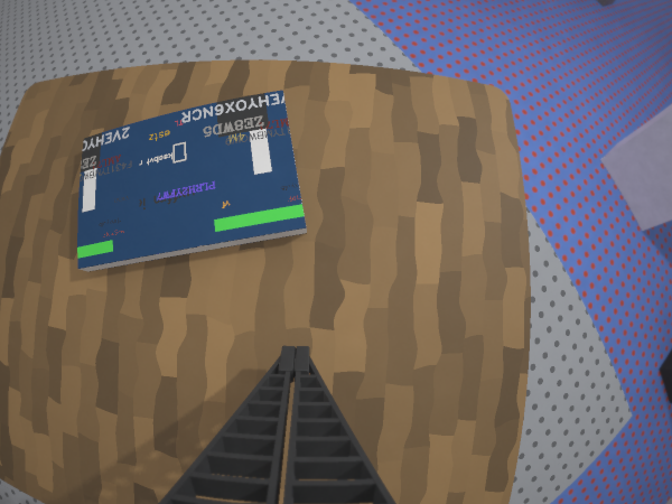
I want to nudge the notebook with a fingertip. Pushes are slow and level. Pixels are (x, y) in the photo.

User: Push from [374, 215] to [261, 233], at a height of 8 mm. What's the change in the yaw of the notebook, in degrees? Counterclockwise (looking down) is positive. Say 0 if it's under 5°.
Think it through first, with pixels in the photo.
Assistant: In the photo, it goes mostly left.
The center of mass is at [178, 178].
The push's line passes below the center of mass.
Pushing left, below the center of mass, turns it clockwise.
Answer: -11
